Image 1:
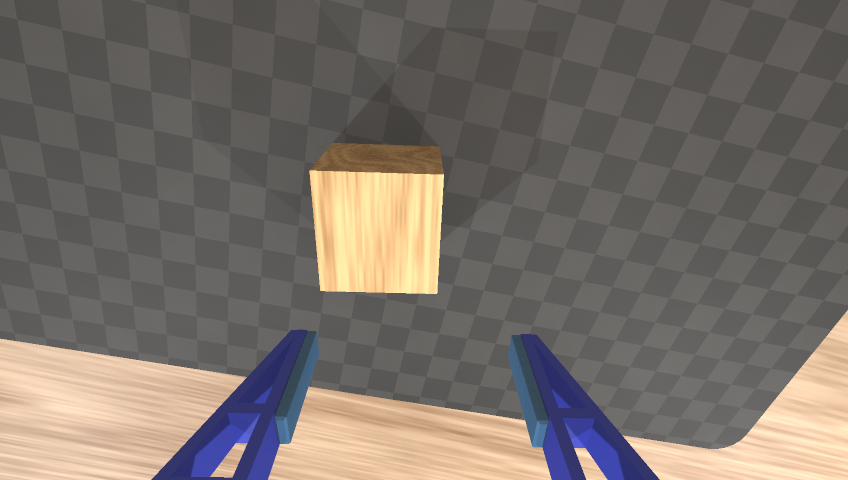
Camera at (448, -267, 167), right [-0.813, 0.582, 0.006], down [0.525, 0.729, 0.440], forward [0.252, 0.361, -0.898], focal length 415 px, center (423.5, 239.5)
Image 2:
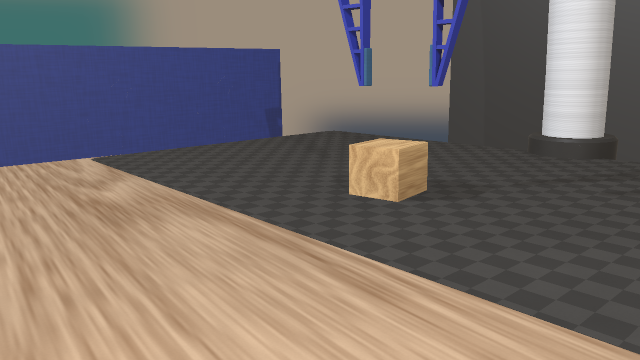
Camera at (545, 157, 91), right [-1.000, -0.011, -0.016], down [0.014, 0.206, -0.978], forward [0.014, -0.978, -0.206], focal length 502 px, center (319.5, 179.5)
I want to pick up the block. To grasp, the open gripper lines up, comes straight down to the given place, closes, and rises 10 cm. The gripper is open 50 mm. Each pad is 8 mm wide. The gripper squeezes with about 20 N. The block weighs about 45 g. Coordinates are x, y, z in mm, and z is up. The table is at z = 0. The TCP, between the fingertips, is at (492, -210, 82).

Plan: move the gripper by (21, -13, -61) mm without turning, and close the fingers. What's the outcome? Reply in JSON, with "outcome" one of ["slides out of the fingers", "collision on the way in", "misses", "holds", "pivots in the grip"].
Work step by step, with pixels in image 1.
Open fingertips: (290, 242) and (417, 245)
Their height above the table: 21 mm
Way in: a finger hits the block at (422, 258).
Answer: {"outcome": "collision on the way in"}
